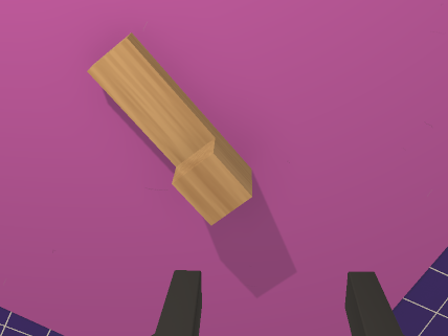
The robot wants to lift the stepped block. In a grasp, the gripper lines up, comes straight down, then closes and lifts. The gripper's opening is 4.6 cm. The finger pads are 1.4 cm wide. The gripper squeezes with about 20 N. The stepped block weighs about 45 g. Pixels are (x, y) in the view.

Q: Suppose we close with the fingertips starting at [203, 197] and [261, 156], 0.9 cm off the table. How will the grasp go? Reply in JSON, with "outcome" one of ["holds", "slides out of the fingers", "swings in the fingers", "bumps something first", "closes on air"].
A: {"outcome": "holds"}
